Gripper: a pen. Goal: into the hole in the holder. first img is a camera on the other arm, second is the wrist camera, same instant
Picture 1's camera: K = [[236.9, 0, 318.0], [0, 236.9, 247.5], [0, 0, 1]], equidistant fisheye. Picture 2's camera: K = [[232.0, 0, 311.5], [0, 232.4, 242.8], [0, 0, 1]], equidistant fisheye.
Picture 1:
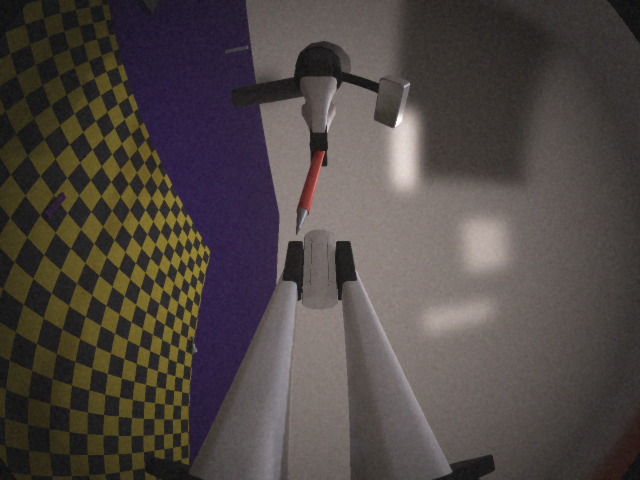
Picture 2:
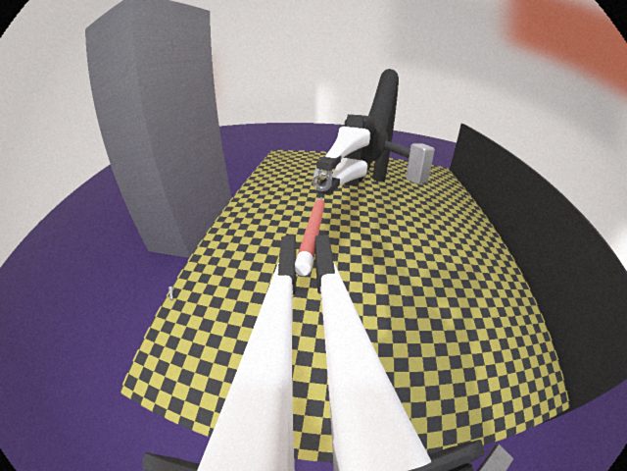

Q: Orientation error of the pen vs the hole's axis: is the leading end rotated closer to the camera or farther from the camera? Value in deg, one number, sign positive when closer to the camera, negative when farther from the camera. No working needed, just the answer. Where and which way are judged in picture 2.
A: -8
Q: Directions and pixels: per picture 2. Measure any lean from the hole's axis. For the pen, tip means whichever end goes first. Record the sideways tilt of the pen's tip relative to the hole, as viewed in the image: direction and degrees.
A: Right, 3°
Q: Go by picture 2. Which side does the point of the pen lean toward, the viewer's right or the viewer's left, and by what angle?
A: The viewer's right, 3°
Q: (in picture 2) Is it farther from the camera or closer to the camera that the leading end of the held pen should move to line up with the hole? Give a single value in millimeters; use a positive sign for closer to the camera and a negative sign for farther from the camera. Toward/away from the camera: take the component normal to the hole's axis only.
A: 13.0
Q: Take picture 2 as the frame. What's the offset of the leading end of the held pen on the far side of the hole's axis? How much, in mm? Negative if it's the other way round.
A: 13.0
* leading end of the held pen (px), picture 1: (296, 234)
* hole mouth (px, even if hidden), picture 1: (319, 238)
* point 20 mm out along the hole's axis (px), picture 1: (319, 211)
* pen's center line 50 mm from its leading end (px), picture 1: (311, 180)
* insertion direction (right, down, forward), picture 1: [0.00, 0.83, -0.56]
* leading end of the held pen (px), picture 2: (321, 197)
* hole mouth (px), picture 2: (322, 182)
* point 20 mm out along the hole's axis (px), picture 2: (321, 192)
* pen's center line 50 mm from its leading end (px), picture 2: (315, 219)
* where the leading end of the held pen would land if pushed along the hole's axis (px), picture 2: (321, 196)
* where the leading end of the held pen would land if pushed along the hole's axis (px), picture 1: (296, 238)
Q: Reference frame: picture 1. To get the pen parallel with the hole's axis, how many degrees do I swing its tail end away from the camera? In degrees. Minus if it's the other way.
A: -2
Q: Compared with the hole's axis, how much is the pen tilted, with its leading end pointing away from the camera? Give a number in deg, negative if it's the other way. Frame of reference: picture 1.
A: -2
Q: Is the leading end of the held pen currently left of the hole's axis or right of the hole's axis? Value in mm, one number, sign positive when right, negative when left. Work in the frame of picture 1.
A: -13.0
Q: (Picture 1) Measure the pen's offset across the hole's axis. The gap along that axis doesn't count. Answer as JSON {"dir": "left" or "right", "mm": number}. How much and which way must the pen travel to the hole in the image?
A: {"dir": "right", "mm": 13.0}
